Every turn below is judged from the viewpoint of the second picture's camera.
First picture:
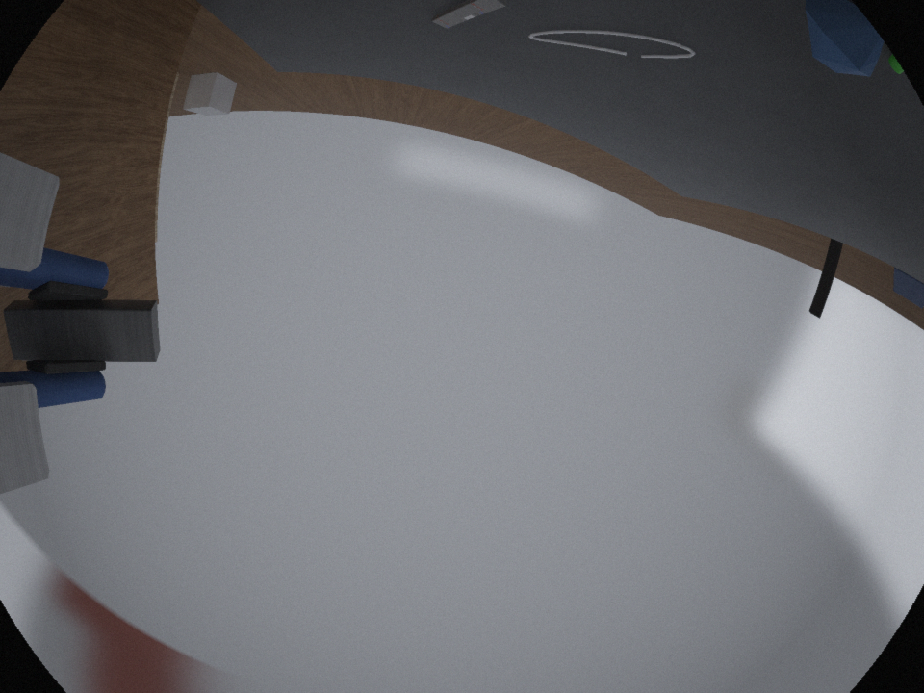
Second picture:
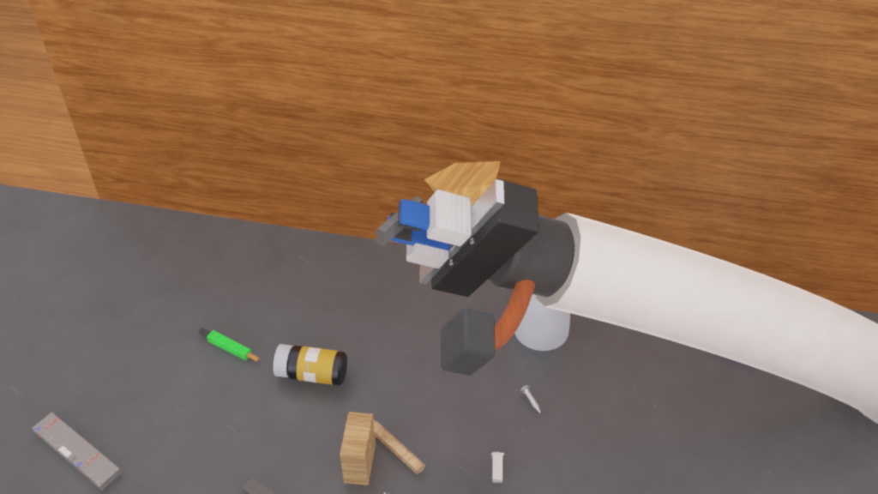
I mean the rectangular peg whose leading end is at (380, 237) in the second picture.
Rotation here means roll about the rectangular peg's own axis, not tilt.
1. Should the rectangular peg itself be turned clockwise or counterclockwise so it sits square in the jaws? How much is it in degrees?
28° clockwise
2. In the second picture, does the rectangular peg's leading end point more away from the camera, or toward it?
toward
